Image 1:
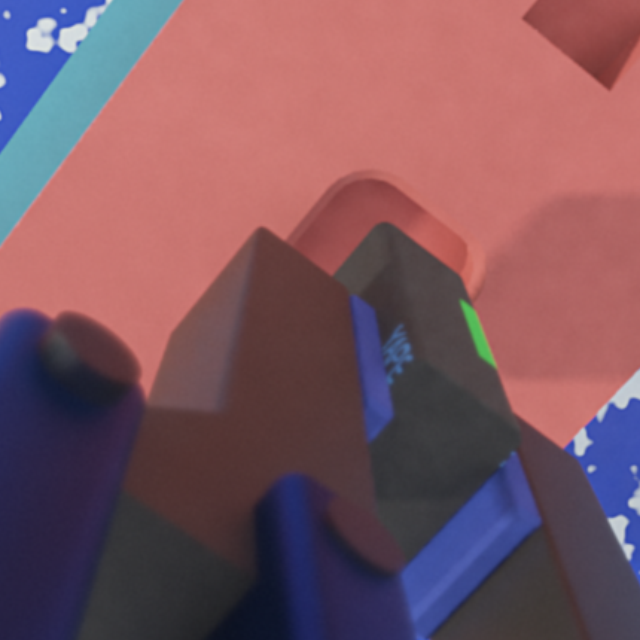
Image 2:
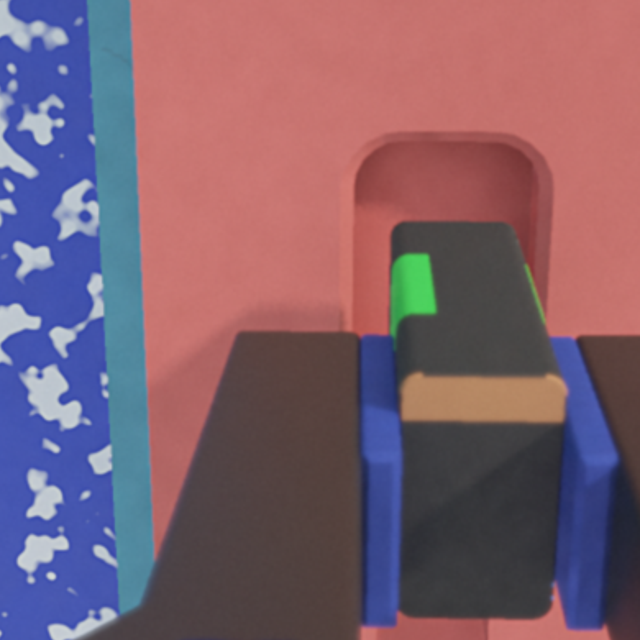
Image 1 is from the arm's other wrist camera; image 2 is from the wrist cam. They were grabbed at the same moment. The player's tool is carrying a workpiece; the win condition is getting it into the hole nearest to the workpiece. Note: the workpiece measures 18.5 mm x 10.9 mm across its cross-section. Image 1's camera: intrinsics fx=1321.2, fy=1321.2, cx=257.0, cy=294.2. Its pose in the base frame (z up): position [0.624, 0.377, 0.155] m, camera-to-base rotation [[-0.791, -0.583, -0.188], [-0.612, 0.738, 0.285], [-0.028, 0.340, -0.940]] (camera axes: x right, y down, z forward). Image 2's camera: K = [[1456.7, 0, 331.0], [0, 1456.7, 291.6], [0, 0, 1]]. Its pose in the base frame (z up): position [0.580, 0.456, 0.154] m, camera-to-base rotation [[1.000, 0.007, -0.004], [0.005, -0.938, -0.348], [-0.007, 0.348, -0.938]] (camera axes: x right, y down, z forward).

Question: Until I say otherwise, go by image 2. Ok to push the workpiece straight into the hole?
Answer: Yes. It's lined up and straight, so guide it straight in.
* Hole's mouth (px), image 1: (351, 304)
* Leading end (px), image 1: (365, 319)
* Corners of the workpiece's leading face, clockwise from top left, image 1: (382, 215), (470, 282), (348, 418), (262, 356)
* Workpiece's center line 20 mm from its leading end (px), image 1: (379, 408)
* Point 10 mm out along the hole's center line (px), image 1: (355, 341)
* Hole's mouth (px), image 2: (444, 273)
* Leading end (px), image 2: (449, 320)
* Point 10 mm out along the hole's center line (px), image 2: (452, 312)
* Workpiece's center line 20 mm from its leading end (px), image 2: (465, 417)
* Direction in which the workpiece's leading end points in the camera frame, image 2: [0.02, -0.35, 0.94]
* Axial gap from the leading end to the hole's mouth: 8 mm
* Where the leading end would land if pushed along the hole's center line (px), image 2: (444, 290)
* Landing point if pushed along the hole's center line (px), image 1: (361, 293)
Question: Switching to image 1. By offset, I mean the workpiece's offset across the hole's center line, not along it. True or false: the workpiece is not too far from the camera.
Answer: True
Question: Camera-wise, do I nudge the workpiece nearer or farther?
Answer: farther
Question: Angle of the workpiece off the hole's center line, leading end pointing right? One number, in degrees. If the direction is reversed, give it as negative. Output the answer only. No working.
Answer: 0
